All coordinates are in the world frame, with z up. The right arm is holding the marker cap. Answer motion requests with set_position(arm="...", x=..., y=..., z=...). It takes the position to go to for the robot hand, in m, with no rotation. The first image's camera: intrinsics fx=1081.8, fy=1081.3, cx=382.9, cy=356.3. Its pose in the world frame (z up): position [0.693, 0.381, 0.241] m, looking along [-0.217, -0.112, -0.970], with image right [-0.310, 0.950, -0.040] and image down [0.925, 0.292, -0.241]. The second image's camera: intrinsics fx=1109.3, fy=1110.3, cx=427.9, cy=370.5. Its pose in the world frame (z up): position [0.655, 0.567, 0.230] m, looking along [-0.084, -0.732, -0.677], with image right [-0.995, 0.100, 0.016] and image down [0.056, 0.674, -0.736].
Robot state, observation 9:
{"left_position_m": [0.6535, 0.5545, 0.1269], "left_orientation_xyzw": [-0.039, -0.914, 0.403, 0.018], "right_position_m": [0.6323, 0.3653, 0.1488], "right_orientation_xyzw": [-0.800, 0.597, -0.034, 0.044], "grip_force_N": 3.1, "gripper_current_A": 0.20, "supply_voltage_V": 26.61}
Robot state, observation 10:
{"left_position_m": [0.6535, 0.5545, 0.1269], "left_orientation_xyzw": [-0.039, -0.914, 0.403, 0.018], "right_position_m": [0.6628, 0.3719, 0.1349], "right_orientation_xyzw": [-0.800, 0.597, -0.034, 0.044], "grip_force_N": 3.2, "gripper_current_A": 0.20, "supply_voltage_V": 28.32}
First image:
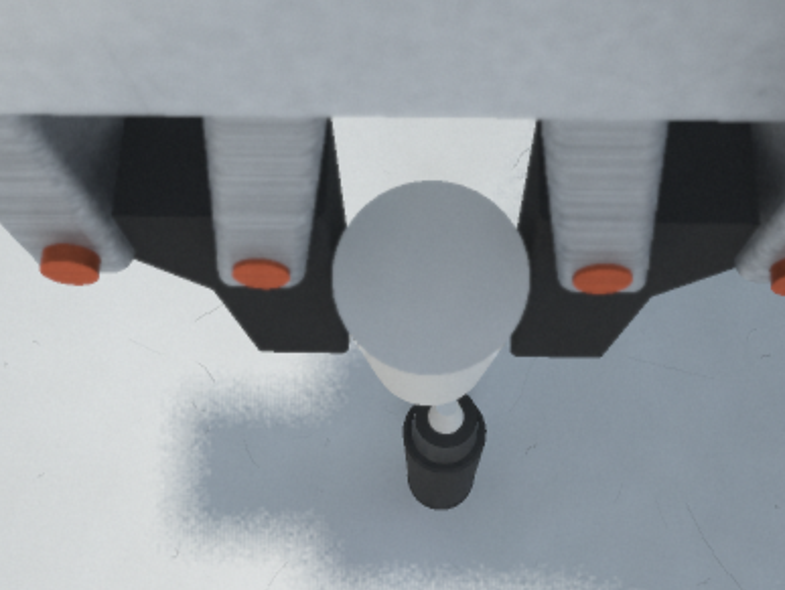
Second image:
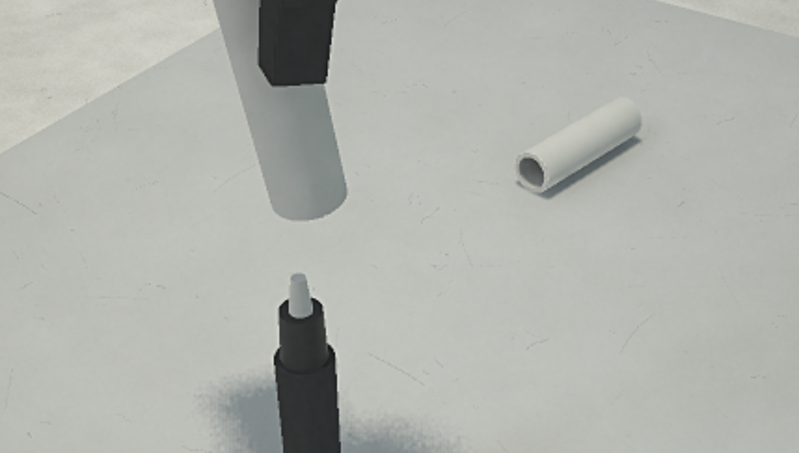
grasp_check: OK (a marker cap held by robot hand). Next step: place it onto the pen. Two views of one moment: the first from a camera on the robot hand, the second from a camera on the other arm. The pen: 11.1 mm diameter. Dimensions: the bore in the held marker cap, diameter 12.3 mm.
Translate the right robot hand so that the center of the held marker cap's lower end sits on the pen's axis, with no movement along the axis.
set_position(arm="right", x=0.6663, y=0.3758, z=0.1349)

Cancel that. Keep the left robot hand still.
set_position(arm="left", x=0.6535, y=0.5545, z=0.1269)
